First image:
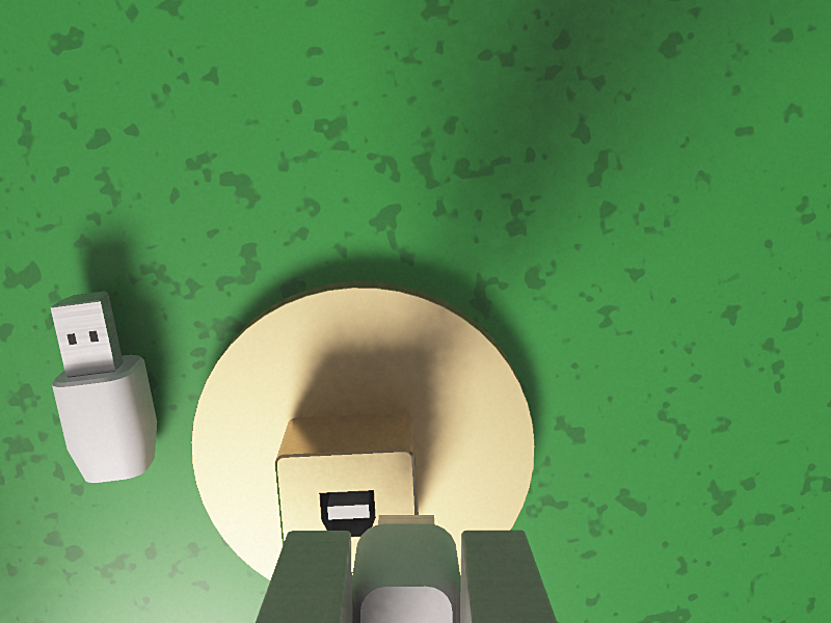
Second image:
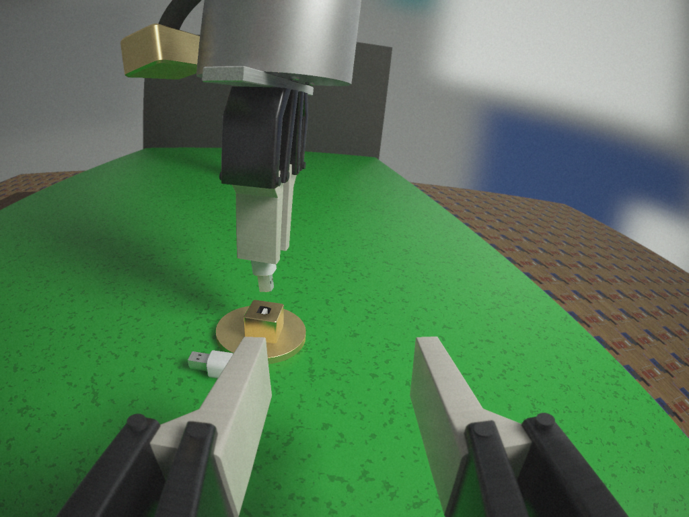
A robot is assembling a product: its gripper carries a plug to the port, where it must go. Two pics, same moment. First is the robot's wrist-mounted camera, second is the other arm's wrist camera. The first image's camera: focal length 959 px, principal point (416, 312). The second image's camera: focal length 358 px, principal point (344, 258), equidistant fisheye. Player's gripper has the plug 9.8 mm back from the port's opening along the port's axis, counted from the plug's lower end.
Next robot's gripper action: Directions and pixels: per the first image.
Swing the plug's rear end 8° further from the camera, pivoting on its leading end. Roll it 3° anticlockwise, as seen from its rear end. Shift the plug 9 mm to the left and 2 mm further from the camera. Then guide it straight in.
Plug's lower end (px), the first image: (406, 538)
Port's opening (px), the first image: (348, 514)
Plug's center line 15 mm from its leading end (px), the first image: (406, 579)
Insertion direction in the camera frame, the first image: [-0.01, -0.25, 0.97]
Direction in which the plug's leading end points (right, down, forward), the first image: [-0.01, -0.11, 0.99]
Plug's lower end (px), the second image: (267, 289)
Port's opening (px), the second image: (264, 310)
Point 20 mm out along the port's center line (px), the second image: (264, 281)
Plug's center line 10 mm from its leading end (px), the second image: (265, 274)
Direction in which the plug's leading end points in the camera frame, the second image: [0.03, 0.92, 0.39]
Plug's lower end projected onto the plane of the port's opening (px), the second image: (267, 302)
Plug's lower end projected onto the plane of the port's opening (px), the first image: (406, 508)
